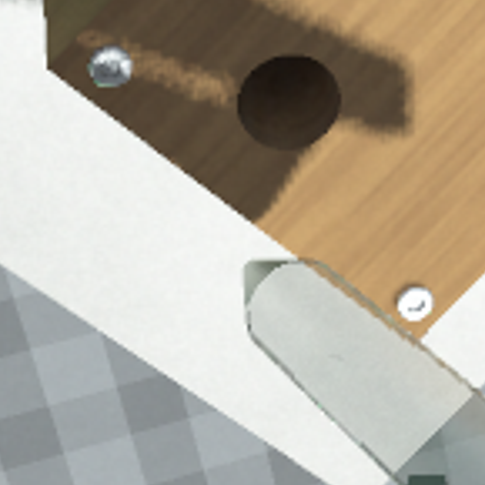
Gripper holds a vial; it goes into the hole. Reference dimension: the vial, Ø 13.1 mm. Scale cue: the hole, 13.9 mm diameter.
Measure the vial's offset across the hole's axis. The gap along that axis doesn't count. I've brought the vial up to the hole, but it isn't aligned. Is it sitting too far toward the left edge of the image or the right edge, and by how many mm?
The left edge, 11.4 mm

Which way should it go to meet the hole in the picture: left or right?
Right

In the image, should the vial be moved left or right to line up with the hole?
Right

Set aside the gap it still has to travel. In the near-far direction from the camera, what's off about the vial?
It's too far from the camera.

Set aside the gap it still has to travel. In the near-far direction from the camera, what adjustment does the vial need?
Move it nearer the camera.

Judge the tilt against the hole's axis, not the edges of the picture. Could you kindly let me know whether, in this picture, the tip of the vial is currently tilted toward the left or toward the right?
The tip is tilted toward the left.

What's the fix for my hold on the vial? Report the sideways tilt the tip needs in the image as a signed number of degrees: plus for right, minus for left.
17°
